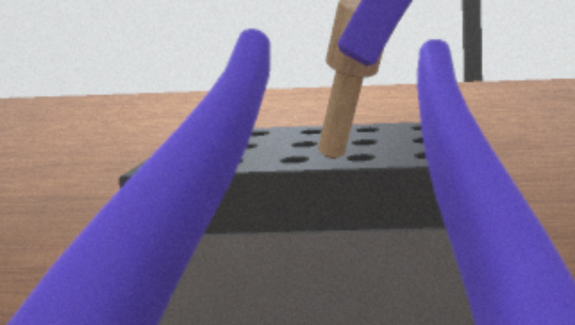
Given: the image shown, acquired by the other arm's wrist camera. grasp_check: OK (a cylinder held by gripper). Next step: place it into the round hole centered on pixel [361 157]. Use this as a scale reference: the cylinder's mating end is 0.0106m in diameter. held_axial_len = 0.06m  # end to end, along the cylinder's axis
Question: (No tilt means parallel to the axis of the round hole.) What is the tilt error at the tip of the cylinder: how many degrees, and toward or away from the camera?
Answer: 16° away from the camera
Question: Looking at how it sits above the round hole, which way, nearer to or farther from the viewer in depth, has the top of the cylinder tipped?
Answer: Toward the viewer
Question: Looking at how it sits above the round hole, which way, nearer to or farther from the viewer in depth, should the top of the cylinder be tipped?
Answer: Away from the viewer
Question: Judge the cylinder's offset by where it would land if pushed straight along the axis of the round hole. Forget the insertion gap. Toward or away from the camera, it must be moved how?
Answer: Away from the camera
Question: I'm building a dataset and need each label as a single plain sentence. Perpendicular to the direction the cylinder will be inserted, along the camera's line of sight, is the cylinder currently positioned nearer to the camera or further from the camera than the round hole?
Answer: It is positioned nearer to the camera.
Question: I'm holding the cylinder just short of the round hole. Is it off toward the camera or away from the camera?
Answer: It's off toward the camera.
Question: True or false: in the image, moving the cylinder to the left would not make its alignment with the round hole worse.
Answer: False
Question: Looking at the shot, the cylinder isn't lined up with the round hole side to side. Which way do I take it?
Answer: Right
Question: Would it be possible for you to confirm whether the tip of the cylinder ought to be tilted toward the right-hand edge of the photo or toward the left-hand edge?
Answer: It ought to be tilted toward the right-hand edge.
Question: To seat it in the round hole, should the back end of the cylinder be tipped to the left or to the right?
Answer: left
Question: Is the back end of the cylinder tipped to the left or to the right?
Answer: right
